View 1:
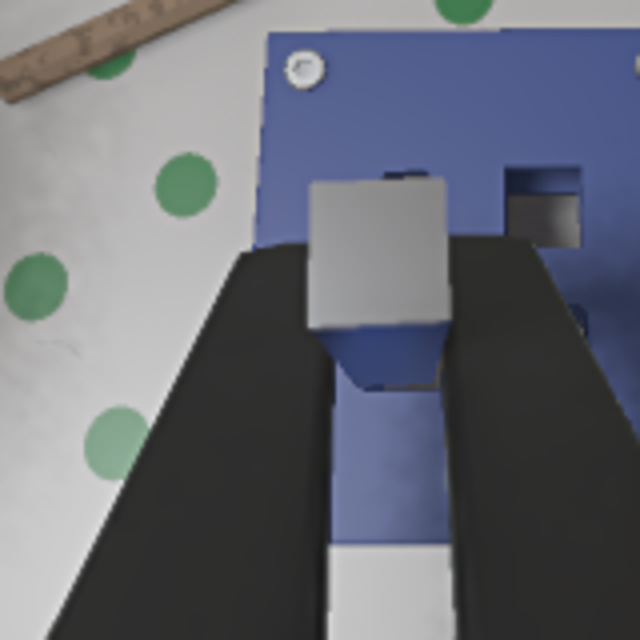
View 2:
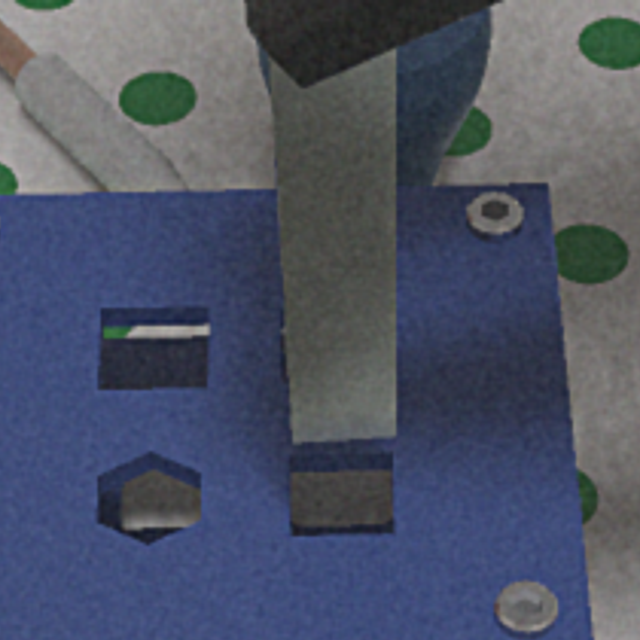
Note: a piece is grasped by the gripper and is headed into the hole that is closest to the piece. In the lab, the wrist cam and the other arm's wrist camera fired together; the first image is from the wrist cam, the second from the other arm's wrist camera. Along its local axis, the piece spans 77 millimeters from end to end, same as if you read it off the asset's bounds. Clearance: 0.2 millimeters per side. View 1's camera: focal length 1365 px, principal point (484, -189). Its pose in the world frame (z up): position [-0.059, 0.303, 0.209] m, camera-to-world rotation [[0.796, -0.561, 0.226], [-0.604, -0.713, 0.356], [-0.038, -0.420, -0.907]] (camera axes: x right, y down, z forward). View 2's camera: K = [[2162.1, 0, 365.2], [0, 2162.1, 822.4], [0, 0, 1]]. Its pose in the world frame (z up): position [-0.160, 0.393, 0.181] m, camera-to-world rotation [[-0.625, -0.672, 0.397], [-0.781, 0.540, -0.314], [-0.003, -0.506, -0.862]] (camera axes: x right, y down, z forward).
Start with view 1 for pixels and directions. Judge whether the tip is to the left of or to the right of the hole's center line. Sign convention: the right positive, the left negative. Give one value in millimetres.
+0.1
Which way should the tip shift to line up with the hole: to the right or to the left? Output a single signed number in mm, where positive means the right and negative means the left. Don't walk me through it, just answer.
-0.1
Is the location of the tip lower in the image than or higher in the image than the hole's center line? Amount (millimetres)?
0.1 mm lower
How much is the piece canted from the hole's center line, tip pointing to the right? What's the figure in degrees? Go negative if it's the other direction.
-5
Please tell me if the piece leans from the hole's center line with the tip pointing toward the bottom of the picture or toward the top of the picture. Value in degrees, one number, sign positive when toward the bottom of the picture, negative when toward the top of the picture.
0
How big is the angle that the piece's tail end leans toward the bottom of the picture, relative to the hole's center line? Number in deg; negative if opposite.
0
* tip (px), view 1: (393, 345)
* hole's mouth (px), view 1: (402, 350)
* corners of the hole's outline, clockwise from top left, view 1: (366, 311), (439, 310), (438, 390), (363, 390)
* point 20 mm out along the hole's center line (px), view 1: (384, 338)
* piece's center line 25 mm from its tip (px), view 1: (390, 325)
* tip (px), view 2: (340, 403)
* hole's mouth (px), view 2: (341, 493)
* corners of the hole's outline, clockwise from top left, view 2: (289, 454), (391, 452), (394, 532), (290, 535)
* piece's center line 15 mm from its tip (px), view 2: (336, 257)
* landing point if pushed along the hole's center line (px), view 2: (342, 492)
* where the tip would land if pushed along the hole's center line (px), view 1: (403, 351)
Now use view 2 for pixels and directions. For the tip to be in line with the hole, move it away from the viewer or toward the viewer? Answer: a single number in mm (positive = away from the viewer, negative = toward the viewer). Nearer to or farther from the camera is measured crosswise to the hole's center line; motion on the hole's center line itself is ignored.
-0.1
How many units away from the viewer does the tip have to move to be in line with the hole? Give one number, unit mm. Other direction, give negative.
-0.1
